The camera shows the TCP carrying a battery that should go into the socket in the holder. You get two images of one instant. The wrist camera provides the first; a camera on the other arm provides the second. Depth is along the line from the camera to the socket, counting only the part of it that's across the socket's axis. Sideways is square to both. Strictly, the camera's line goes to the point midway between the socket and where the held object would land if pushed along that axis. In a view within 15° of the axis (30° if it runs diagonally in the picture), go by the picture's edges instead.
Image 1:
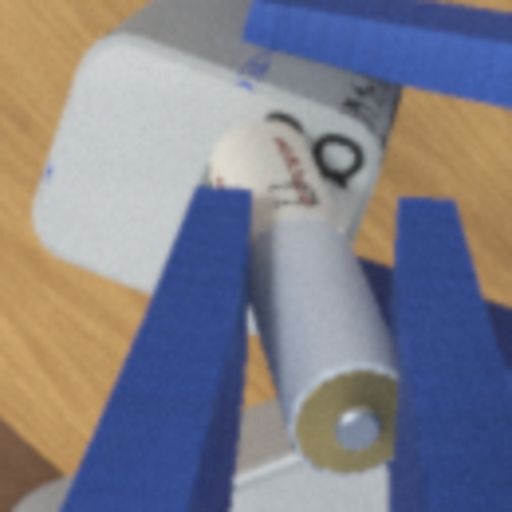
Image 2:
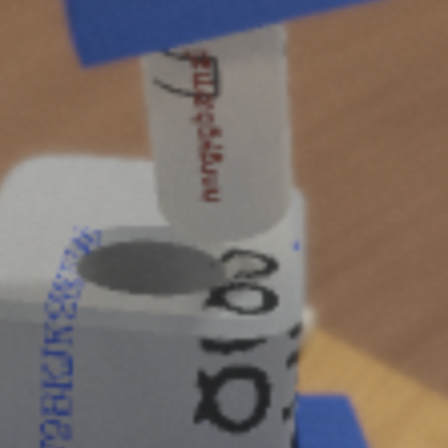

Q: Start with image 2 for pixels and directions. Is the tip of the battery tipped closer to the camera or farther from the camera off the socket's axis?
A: farther

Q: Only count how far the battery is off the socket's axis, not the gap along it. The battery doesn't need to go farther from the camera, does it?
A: No, it doesn't.

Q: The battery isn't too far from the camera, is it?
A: Yes, it is.
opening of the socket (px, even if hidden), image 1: (261, 200)
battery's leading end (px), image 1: (259, 163)
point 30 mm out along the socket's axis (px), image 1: (210, 297)
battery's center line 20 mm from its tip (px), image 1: (296, 263)
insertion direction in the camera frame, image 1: [0.13, -0.14, 0.98]
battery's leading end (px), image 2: (225, 199)
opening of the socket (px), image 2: (152, 258)
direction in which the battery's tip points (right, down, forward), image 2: [0.10, 0.76, 0.65]
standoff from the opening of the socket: 4.9 mm
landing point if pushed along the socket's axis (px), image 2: (221, 258)
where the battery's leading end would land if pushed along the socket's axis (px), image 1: (266, 151)
